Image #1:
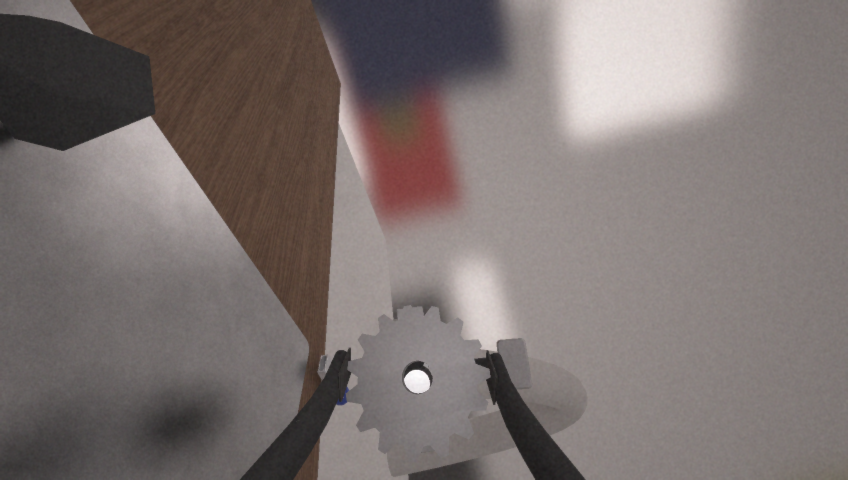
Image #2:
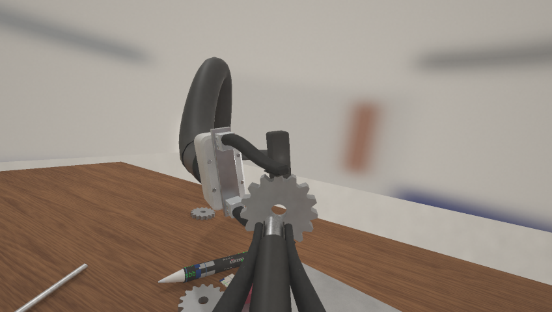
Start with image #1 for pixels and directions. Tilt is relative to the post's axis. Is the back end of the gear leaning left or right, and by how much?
Left, 3.5°
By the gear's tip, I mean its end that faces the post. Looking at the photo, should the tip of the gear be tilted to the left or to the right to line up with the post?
To the left.
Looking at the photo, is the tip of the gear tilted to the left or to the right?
To the right.
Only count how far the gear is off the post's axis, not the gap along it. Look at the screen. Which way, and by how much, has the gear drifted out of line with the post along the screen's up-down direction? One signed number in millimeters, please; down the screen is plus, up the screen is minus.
-3.2 mm
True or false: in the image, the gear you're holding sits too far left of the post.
False
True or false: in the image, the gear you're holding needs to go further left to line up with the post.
True
